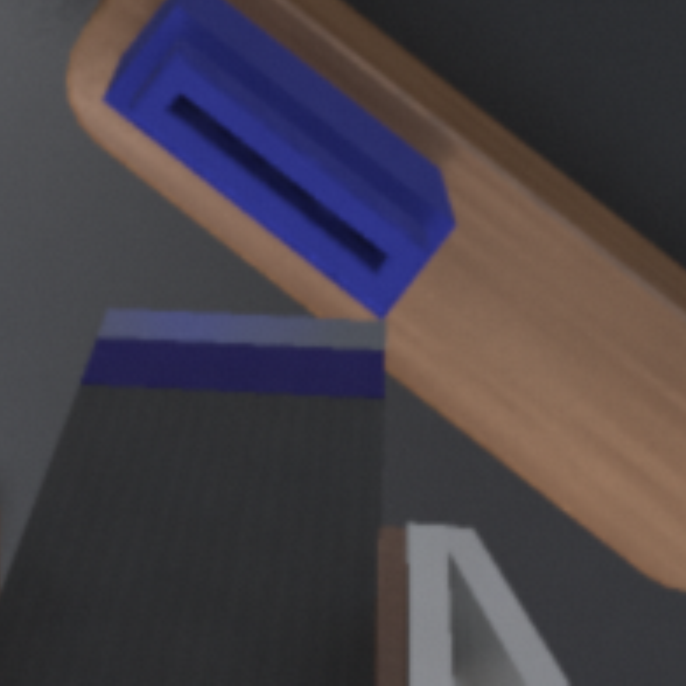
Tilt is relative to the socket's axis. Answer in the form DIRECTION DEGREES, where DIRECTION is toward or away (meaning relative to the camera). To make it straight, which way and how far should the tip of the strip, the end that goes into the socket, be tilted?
away 5
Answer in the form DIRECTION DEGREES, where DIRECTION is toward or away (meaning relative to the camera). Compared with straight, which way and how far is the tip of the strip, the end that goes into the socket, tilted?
toward 5
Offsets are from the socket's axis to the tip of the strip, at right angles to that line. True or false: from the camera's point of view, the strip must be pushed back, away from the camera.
False
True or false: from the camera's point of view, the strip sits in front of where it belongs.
False
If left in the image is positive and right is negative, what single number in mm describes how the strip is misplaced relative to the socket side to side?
+2.2 mm
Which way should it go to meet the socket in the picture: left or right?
Right
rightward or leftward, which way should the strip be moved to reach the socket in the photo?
rightward
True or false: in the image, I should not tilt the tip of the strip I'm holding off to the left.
False
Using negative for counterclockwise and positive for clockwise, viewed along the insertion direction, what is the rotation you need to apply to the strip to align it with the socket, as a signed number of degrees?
+38°
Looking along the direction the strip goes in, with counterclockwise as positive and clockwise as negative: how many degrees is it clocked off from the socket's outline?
38°
